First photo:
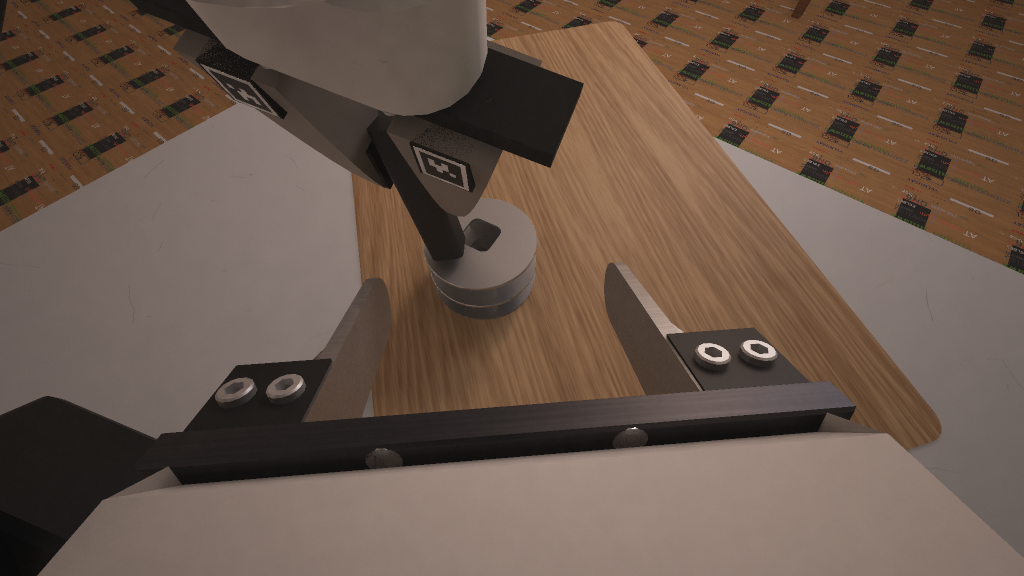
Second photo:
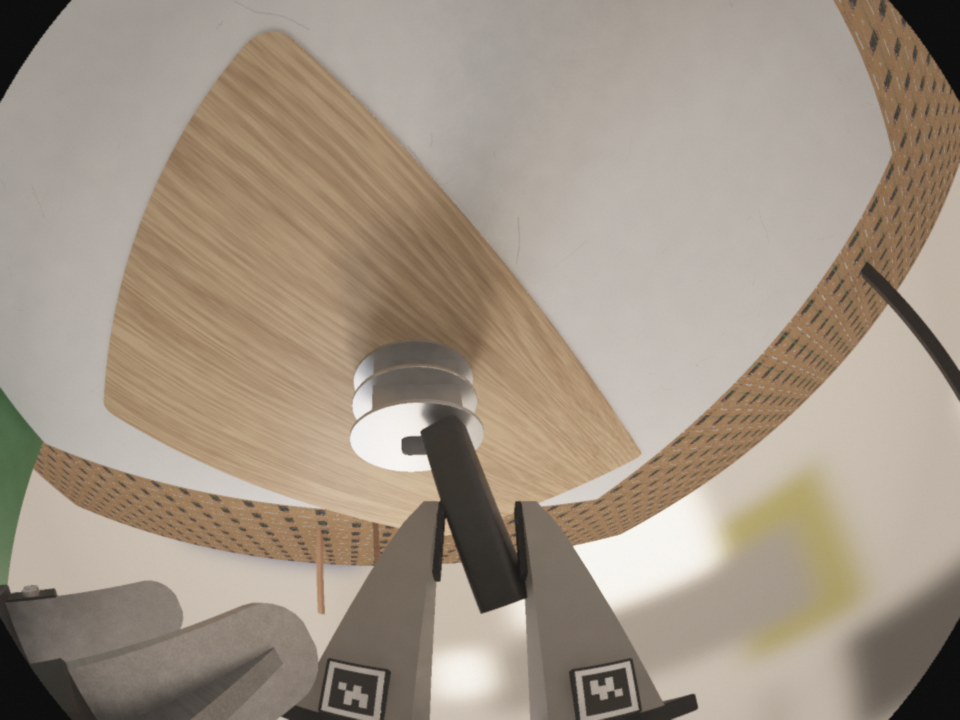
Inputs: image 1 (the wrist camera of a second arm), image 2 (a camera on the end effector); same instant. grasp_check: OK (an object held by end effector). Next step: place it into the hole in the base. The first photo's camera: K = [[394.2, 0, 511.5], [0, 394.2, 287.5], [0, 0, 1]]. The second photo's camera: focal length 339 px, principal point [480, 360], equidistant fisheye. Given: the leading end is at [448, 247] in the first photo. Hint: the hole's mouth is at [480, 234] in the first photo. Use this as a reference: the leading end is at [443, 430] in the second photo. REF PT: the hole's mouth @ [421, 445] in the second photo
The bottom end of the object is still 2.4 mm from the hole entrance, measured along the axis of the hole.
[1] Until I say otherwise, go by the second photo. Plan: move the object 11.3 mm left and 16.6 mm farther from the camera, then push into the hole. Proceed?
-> Not yet. Tilt the object's rear end 10 degrees left, pivoting on its leading end. Twist it 30 degrees clockwise, as seen from its rear end. Then make that move, and guide it straight in.
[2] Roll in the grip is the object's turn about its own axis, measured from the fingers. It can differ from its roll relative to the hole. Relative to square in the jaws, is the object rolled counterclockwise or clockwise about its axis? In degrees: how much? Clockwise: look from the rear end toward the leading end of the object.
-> Counterclockwise, 19 degrees
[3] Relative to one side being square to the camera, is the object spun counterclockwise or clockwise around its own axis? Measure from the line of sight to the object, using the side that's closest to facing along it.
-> Counterclockwise
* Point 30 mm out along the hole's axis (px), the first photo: [475, 198]
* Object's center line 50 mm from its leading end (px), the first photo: [417, 176]
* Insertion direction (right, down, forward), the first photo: [0.02, 0.51, 0.86]
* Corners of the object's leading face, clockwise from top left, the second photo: [417, 431], [453, 413], [468, 429], [434, 445]
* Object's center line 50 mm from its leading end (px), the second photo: [480, 534]
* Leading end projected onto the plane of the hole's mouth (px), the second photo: [443, 425]
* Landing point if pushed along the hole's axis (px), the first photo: [449, 249]
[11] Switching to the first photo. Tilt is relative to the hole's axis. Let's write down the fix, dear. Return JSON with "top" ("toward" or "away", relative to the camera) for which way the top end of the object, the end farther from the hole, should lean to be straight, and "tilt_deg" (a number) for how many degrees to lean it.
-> {"top": "toward", "tilt_deg": 7}
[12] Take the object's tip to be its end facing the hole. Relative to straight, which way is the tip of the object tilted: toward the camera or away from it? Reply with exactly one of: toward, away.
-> toward
